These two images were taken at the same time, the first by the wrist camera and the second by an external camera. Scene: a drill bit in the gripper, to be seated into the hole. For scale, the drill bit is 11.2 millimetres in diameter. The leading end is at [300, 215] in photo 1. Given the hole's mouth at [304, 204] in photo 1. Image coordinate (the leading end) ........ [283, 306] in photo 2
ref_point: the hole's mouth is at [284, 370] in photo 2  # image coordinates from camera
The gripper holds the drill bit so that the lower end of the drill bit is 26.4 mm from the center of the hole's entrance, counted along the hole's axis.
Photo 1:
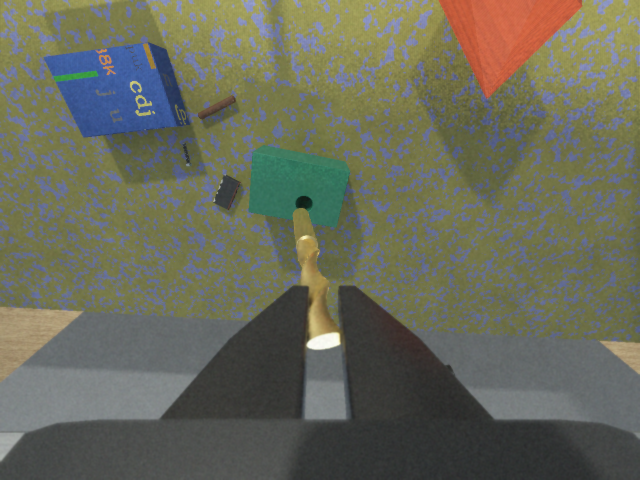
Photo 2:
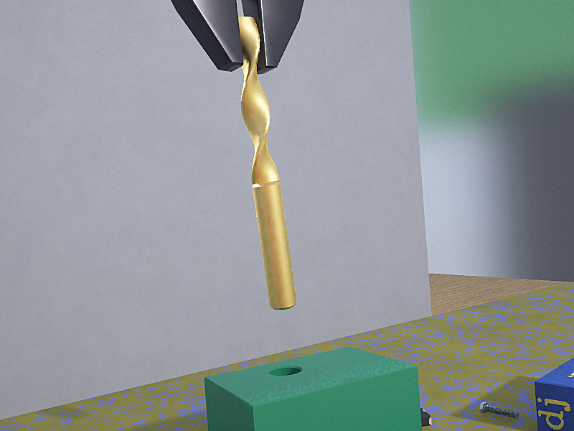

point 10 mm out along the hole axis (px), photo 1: [303, 208]
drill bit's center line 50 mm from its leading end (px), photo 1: [306, 245]
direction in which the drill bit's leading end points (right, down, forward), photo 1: [-0.13, -0.40, 0.91]
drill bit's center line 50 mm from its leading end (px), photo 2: [266, 185]
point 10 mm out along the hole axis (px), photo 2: [283, 346]
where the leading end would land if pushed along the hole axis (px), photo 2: [288, 370]
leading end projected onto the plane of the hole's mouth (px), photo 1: [302, 202]

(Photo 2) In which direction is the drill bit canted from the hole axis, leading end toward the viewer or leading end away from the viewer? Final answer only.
away

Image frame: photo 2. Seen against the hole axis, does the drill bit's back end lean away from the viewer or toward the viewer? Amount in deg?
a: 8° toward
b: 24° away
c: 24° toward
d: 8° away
a

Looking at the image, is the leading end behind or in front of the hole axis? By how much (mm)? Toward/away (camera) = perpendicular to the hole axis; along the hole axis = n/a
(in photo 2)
0 mm

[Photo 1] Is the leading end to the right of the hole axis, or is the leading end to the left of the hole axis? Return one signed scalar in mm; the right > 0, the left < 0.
-1
